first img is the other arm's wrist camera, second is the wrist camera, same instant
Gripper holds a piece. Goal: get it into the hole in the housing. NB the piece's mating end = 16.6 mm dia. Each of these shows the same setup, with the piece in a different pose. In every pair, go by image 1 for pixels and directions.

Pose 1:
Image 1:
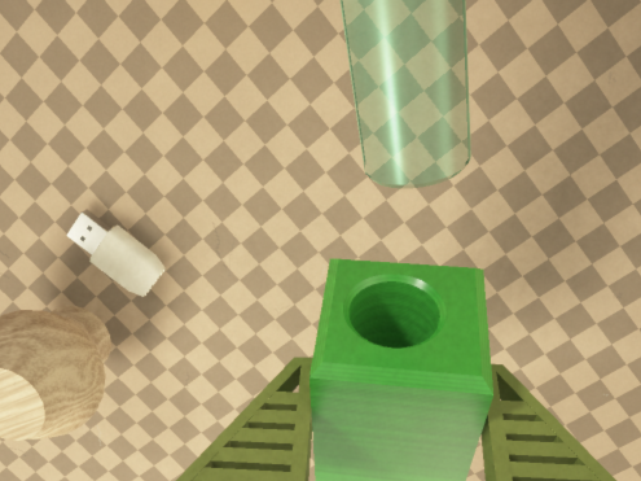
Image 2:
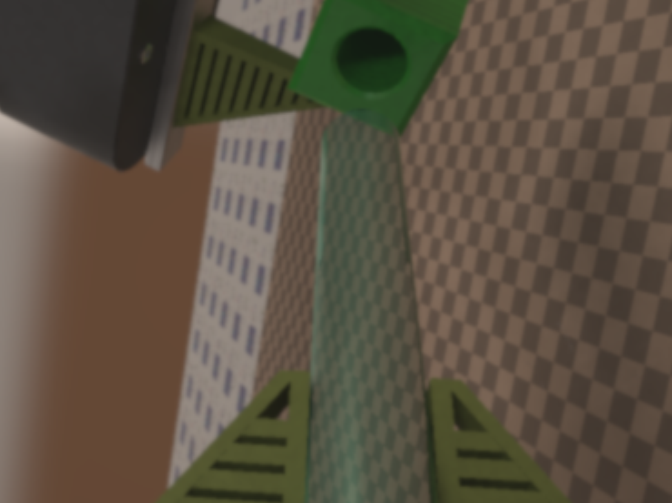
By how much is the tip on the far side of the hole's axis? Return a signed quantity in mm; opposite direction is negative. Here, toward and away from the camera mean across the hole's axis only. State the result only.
4.6
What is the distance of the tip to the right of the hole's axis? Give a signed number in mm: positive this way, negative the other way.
1.3
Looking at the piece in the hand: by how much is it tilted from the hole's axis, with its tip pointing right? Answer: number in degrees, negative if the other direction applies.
11
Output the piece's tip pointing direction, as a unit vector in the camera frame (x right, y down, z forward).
[0.20, 0.80, 0.57]

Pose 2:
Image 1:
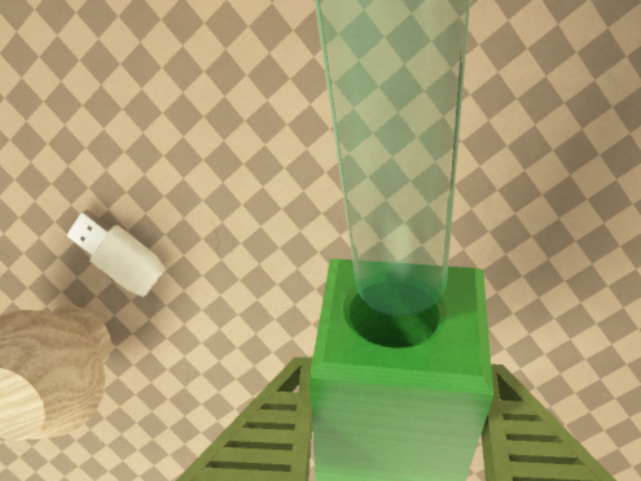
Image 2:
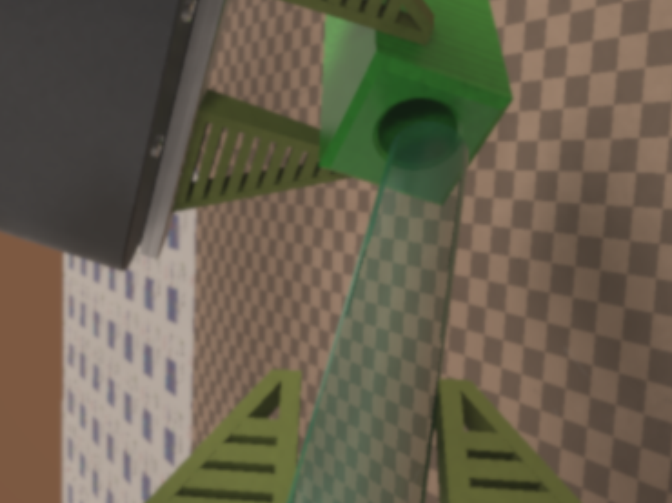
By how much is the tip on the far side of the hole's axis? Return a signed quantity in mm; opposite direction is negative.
2.7
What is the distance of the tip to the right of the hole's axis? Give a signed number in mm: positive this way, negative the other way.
0.6
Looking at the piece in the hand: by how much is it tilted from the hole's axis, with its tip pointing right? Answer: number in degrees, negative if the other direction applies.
4
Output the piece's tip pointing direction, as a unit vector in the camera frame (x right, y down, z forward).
[0.16, 0.52, 0.84]

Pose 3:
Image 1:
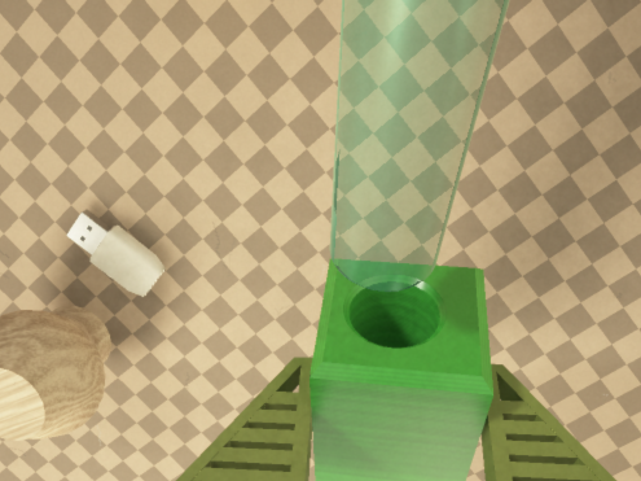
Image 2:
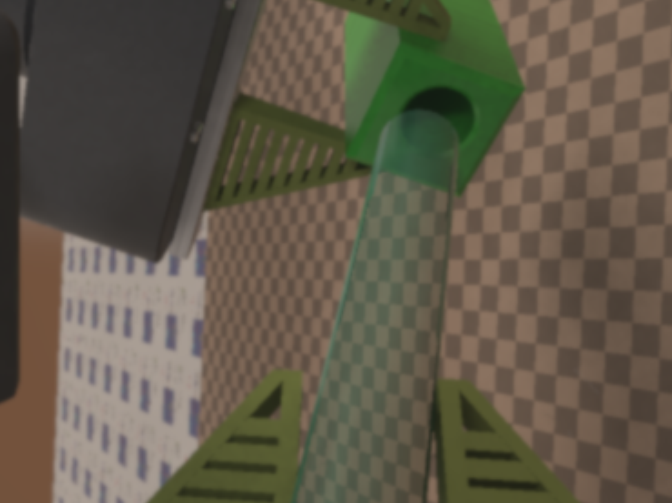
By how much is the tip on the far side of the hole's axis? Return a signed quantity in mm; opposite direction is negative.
-7.8
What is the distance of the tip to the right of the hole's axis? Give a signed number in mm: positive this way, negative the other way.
-2.8
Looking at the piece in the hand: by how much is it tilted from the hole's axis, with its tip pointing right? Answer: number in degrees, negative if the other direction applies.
-3
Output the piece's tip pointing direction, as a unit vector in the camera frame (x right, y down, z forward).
[0.01, 0.57, 0.82]
